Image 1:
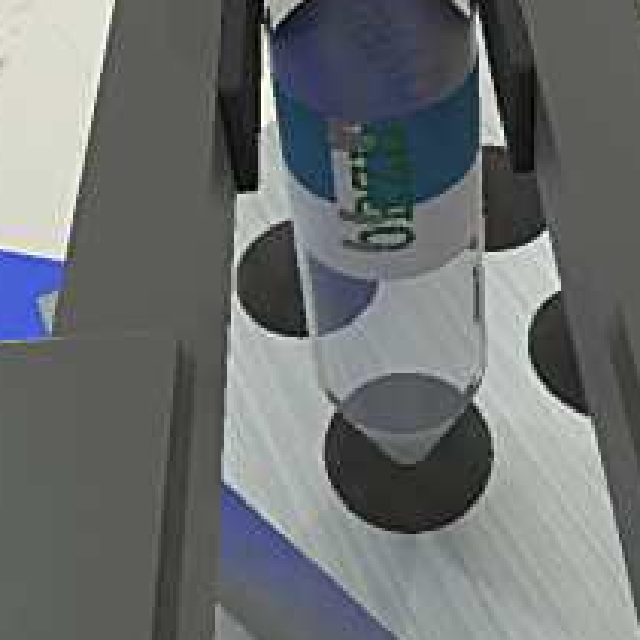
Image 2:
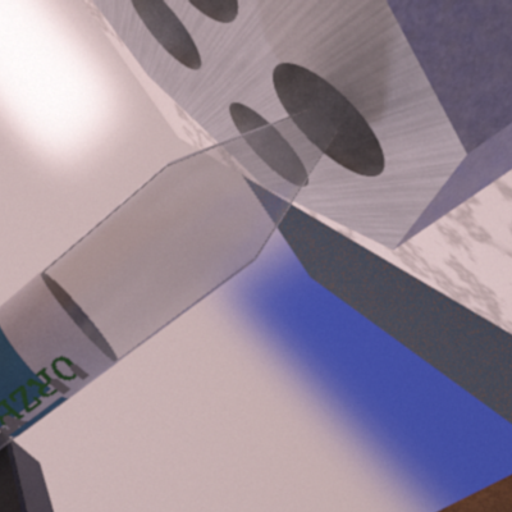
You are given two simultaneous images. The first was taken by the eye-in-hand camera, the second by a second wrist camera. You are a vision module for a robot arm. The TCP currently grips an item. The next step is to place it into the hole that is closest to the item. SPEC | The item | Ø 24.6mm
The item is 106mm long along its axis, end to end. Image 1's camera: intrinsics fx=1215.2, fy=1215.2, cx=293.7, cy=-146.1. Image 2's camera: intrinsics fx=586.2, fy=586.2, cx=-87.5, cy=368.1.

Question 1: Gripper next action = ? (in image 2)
It's lined up and straight, so guide it straight in.
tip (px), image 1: (407, 445)
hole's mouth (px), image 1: (407, 448)
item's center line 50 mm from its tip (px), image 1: (387, 217)
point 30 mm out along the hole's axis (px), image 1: (396, 320)
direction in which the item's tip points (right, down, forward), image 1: [0.10, 0.85, 0.52]
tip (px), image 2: (323, 121)
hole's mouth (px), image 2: (325, 121)
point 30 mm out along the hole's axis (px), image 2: (176, 240)
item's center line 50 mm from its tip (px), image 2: (90, 306)
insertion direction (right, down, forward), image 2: [0.70, -0.61, -0.37]
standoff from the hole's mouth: 0 mm
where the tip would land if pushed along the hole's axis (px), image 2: (324, 120)
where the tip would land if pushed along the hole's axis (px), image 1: (407, 445)
